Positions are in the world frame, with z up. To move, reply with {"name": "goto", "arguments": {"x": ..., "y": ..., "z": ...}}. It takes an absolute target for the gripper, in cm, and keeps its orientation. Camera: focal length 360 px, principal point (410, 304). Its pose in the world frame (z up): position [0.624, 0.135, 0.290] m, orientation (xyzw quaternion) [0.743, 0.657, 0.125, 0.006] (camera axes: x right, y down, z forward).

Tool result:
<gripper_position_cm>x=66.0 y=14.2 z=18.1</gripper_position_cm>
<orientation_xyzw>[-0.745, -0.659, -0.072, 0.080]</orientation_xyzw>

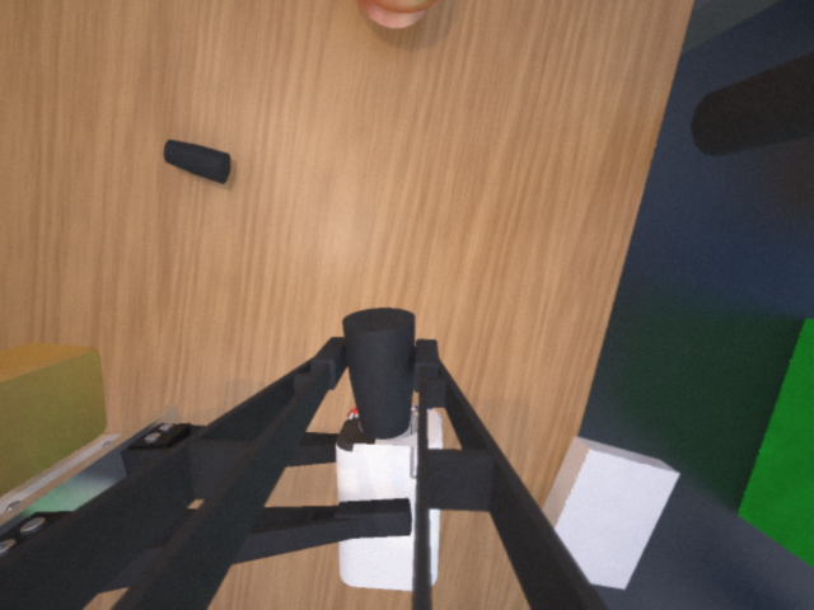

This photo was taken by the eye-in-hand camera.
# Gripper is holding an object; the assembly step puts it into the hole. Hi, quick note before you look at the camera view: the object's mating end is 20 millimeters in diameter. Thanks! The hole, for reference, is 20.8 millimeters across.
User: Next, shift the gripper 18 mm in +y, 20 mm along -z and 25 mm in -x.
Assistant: {"name": "goto", "arguments": {"x": 63.5, "y": 16.0, "z": 16.1}}

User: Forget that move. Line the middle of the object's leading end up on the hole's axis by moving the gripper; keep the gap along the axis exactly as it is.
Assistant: {"name": "goto", "arguments": {"x": 66.0, "y": 14.4, "z": 17.6}}
